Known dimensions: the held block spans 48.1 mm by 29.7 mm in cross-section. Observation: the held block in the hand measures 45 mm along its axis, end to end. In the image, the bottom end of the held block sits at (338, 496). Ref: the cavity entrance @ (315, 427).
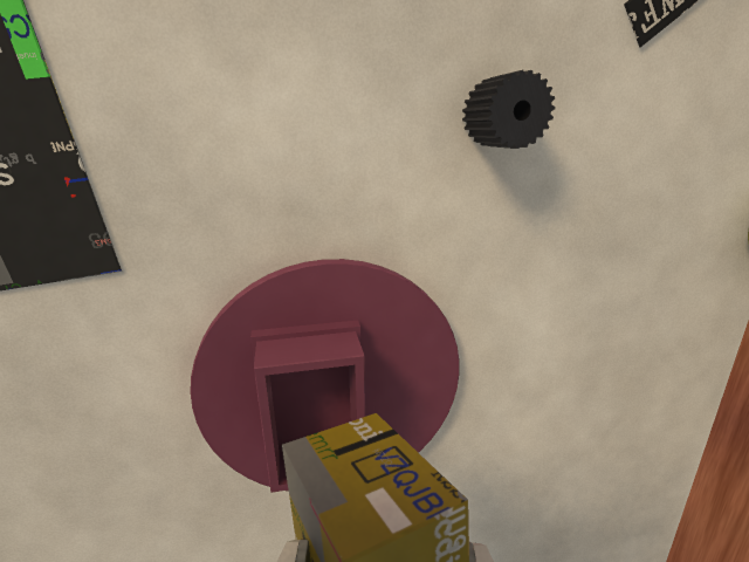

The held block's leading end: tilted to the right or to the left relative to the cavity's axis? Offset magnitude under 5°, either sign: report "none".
Left

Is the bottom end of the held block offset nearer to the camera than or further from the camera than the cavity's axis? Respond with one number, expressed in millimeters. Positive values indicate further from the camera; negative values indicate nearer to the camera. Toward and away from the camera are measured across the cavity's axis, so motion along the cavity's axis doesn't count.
2.8

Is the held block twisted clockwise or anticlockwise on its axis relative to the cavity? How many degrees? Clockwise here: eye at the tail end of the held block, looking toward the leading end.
Anticlockwise, 1°

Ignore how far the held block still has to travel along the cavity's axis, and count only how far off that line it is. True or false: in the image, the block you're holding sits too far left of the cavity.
False

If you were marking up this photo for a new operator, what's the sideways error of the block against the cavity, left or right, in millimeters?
Right, 4.5 mm

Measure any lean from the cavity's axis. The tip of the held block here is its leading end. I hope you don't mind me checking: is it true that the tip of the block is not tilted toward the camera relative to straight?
Yes

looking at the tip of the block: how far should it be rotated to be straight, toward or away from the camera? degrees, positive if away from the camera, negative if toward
-8°

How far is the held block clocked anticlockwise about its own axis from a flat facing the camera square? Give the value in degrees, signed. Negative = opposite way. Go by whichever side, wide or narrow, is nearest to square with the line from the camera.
-21
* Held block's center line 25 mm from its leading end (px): (375, 555)
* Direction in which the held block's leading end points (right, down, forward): [-0.45, -0.18, 0.87]
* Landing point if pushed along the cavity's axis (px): (328, 431)
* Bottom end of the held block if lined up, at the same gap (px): (322, 492)
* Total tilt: 18°
